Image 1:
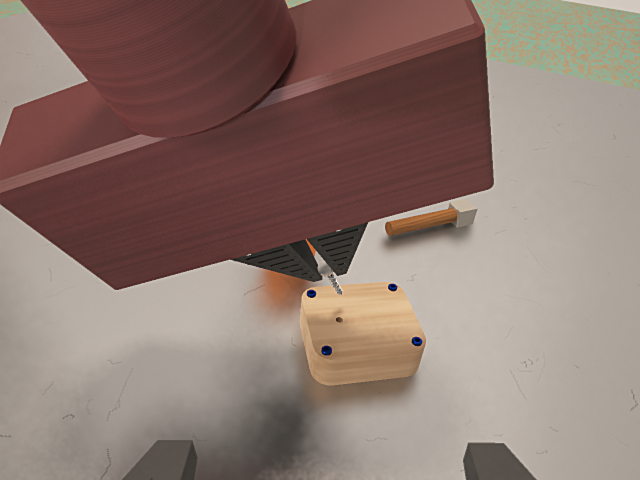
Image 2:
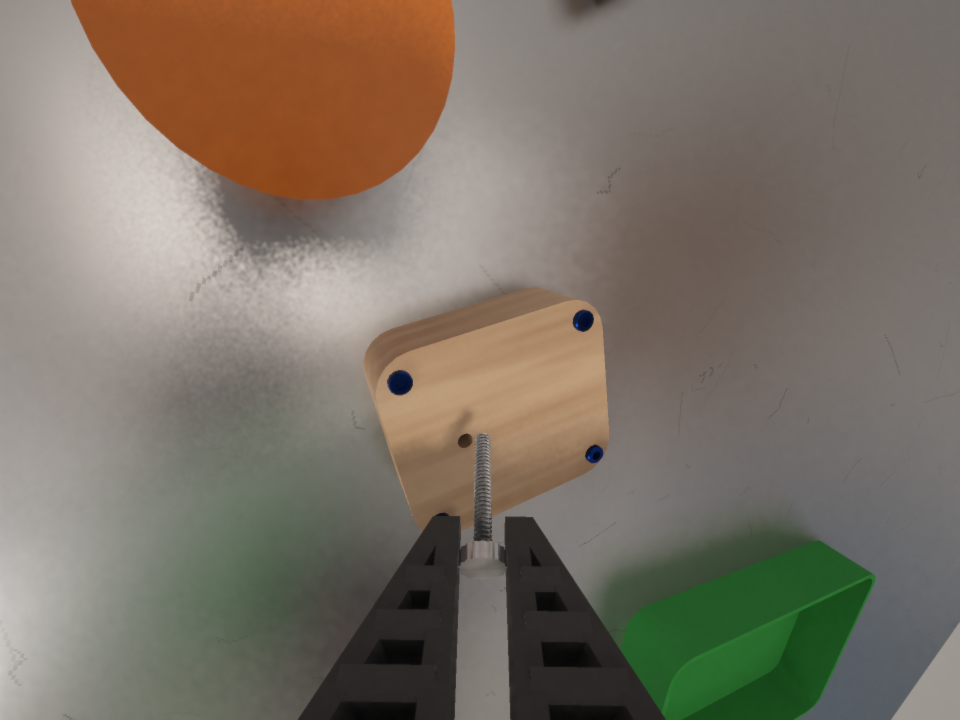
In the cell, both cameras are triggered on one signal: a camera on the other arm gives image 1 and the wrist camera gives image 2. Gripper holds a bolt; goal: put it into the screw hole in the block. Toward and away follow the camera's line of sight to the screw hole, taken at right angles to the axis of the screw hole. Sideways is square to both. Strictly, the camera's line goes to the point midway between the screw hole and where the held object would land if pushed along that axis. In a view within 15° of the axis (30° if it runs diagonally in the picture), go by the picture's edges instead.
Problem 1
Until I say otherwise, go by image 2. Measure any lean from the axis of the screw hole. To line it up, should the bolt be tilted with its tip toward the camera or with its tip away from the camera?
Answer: Tilt it 5° with its tip away from the camera.

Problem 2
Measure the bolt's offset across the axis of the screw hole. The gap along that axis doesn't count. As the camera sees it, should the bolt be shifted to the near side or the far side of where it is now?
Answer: the far side

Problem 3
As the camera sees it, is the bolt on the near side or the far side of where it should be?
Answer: the near side

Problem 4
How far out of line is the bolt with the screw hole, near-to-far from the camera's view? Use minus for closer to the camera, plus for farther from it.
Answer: -6 mm

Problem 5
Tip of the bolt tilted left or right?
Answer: Right

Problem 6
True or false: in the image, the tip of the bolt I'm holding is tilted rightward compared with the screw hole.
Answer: True
